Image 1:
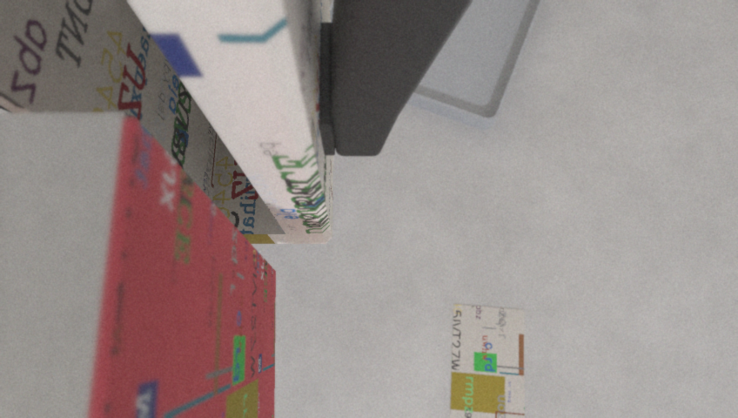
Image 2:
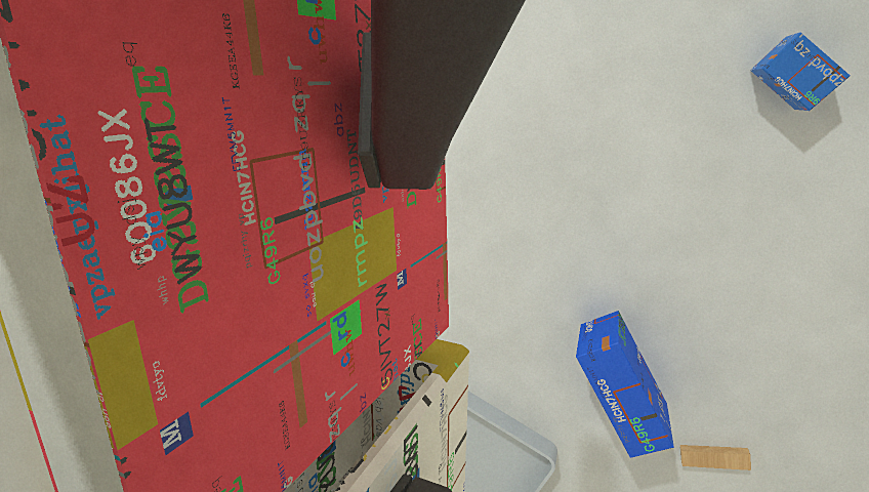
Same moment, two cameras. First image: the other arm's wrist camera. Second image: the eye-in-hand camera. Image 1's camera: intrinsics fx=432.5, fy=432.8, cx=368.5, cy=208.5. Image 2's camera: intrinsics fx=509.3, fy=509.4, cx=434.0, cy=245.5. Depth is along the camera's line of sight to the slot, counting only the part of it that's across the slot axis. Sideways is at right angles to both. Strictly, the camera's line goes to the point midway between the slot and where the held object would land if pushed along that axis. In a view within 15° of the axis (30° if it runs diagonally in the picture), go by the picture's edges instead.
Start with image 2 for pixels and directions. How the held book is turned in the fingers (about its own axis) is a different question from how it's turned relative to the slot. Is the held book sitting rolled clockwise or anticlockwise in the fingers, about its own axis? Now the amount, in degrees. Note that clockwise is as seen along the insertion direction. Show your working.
Across its leading end, its midline runs from [289, 398] to [355, 419]
Square in the fingers, that would run from [279, 410] to [362, 407]
So it's rolled about 28° clockwise
=> Clockwise, 28°
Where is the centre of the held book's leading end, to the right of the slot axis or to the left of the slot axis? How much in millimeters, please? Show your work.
Leading end at [321, 408], slot at [304, 461]
Gap along the axis ≈ 8.4 mm
Pushed straight in, it lands at [323, 443]
Its miss has a component of 20.8 px to the right
Scale that way ≈ 5.18 px/mm
Offset = 20.8 / 5.18 = 4.0 mm
=> Right, 4.0 mm
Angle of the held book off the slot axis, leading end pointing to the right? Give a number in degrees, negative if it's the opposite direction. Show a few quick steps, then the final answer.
Leading end at [321, 408]
50 mm back along its center line: [292, 158]
If it were straight, that would be at [302, 159]
The difference has a component of 10.1 px to the left
At about 6.09 px/mm, that's 10.1 / 6.09 = 1.7 mm
Its back end leans asin(1.7 / 50) = 2° that way, so its leading end points to the right
=> 2
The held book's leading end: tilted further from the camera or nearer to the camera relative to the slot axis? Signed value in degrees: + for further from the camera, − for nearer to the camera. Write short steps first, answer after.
If it were straight, the held book would be seen about 54° from end-on
It's seen about 56° from end-on
Its back end leans 56 - 54 = 2° further from the camera, so its leading end points nearer to the camera
=> -2
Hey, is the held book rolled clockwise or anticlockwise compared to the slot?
Clockwise
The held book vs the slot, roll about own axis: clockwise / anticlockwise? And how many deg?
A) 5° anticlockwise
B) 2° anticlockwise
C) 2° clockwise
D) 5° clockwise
C
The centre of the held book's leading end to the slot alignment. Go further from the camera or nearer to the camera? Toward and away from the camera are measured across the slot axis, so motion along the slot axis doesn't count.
Nearer
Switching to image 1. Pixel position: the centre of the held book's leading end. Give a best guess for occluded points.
[191, 234]
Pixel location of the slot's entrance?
[185, 176]
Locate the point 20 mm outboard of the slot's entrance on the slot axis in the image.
[171, 302]
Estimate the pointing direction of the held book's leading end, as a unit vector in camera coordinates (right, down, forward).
[-0.05, -0.96, 0.28]
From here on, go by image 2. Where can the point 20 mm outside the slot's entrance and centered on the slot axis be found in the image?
[296, 372]
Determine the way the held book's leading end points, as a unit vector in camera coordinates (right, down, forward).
[0.03, 0.95, 0.31]
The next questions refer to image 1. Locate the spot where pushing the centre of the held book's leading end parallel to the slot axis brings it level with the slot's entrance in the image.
[196, 188]
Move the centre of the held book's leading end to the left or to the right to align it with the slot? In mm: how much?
Left, 1.8 mm
